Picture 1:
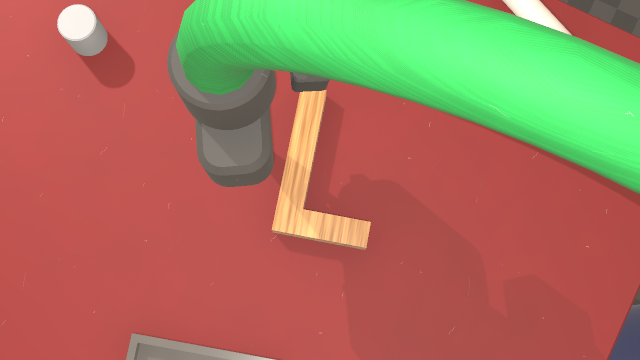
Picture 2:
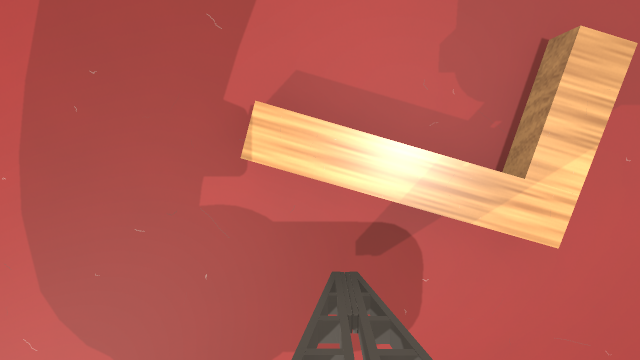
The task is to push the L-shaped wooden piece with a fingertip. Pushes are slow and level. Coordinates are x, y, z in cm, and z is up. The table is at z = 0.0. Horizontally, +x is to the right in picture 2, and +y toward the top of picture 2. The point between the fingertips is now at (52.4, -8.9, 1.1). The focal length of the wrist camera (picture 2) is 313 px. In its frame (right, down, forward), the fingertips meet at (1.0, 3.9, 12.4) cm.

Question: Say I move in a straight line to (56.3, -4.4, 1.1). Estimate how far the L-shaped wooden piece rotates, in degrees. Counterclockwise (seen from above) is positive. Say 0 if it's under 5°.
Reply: 0

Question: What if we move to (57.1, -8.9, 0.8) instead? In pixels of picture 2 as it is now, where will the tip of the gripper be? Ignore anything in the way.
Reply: (459, 276)

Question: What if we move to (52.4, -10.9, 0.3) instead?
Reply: (342, 316)
